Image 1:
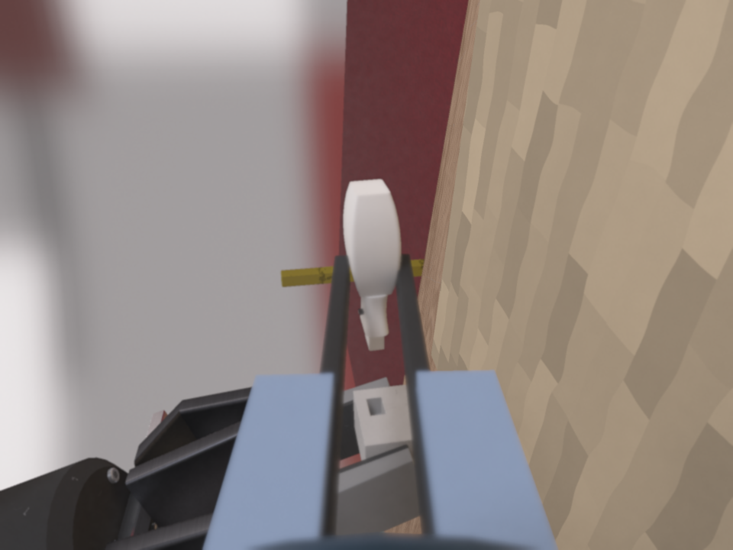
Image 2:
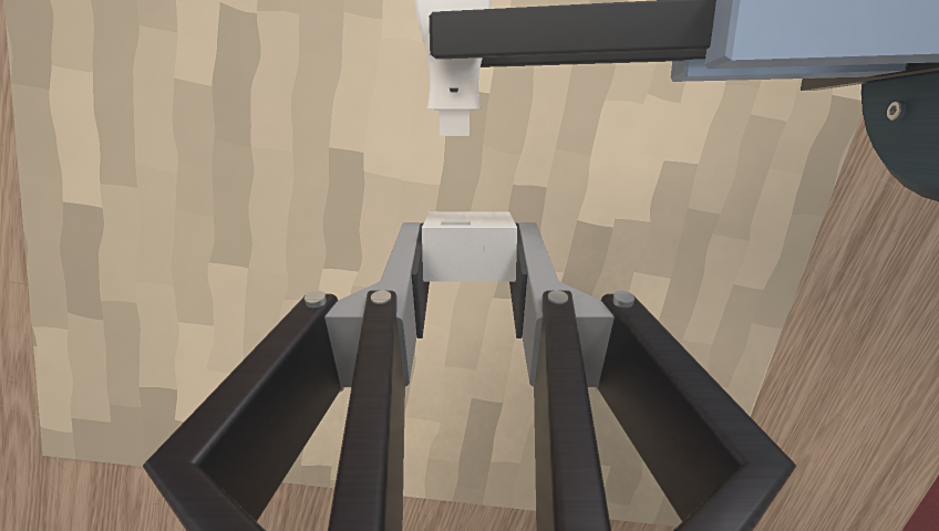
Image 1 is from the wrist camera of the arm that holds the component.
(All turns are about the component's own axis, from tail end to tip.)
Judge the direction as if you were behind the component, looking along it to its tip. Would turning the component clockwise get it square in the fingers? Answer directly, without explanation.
yes
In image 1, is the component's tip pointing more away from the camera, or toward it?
away
